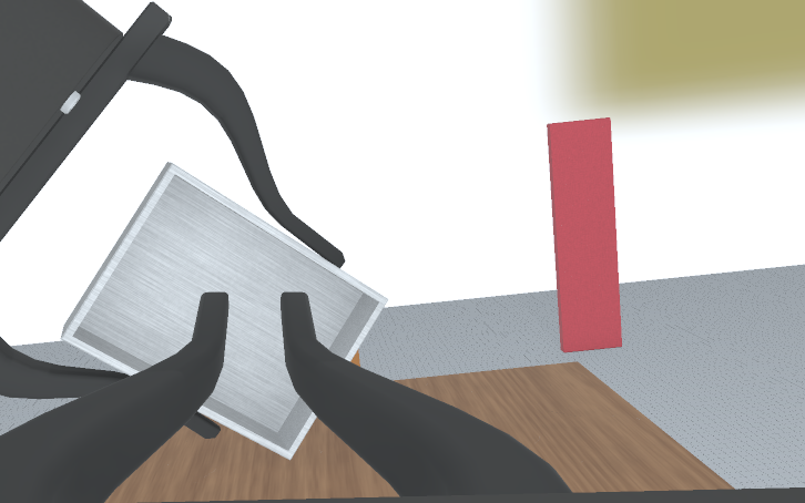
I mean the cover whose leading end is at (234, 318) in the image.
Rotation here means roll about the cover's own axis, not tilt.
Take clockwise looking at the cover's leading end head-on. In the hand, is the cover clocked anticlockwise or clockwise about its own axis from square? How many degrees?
Anticlockwise, 5°

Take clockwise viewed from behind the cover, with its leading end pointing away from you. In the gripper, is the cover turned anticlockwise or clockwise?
Clockwise

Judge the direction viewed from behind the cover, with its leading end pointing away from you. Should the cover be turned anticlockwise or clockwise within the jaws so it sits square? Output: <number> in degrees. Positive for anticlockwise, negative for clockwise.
5

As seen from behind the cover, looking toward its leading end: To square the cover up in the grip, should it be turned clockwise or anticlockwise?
Anticlockwise
